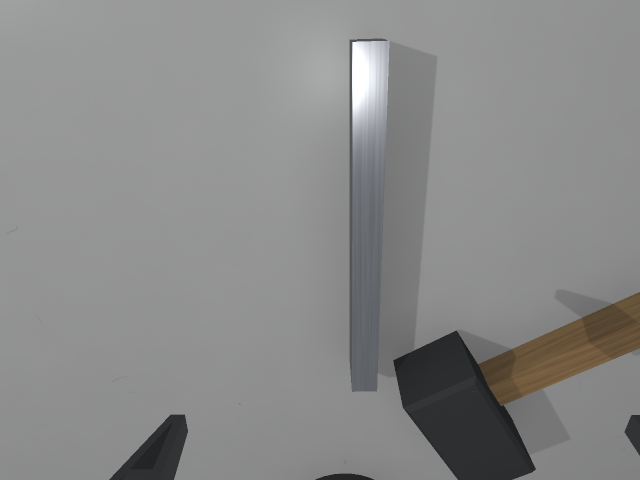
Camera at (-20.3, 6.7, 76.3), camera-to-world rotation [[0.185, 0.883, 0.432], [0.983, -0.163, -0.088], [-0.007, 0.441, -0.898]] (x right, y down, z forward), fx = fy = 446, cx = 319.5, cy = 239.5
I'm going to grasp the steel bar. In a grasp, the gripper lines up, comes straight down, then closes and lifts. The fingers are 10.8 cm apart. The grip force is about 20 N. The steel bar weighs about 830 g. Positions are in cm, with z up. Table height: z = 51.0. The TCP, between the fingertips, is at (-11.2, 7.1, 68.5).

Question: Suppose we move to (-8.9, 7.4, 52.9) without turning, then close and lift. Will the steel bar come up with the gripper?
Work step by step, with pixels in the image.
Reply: Open fingertips: (277, 233) and (463, 233)
Their height above the table: 1.9 cm
Way in: clear.
The fingers overlap it by 1.0 cm from their tips.
Width at the pads: 1.6 cm
Once gripped, the pads press on it head-on.
Weight: about 830 g
Center of mass: (365, 238), 0.5 cm horizontally from the middle of where it's gripped
The pads can hold that.
Answer: Yes.

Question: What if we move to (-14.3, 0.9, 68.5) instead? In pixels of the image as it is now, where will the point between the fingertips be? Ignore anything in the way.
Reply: (121, 364)

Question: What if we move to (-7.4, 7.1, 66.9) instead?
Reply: (412, 469)

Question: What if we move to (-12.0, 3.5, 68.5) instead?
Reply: (259, 421)

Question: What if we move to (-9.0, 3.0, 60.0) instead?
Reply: (289, 316)

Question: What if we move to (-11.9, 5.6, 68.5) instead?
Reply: (344, 412)

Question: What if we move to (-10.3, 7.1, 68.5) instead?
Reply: (409, 449)

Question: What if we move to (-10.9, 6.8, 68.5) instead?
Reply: (395, 434)

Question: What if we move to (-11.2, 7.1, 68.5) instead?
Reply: (406, 423)
